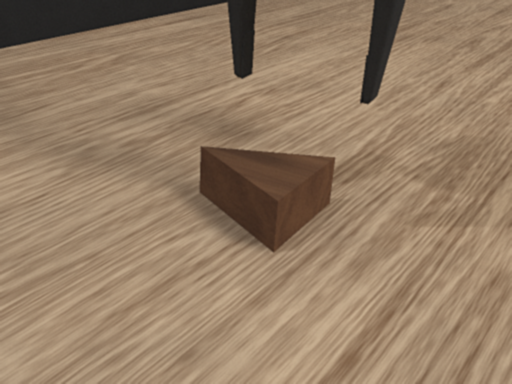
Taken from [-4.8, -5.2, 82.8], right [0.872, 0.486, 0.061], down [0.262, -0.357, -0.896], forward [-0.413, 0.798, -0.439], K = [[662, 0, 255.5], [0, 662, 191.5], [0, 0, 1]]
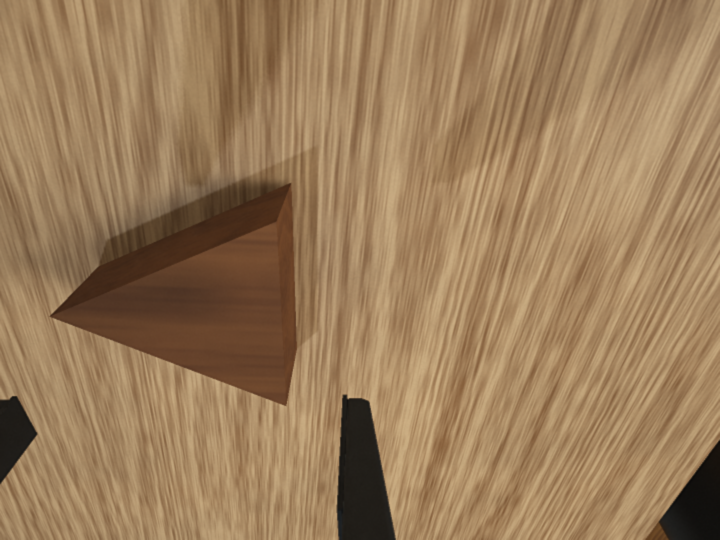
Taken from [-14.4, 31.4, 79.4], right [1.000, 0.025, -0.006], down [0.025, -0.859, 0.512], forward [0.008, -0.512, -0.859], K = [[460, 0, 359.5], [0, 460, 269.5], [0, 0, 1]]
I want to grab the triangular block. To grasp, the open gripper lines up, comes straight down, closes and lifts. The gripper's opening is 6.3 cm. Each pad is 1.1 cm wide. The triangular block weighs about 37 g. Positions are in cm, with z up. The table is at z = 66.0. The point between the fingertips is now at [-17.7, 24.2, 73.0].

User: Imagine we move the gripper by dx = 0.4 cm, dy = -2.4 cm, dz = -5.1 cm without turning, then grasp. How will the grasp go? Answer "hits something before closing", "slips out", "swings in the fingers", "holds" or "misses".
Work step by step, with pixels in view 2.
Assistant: Open fingertips: [164, 342] and [360, 341]
Their height above the table: 1.9 cm
Way in: a finger hits the triangular block at [149, 348].
Answer: hits something before closing

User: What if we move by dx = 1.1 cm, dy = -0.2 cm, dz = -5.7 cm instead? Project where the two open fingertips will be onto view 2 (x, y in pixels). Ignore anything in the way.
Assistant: [183, 275] and [387, 273]

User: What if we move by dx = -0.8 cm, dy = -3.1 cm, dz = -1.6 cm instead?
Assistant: [76, 446] and [314, 446]
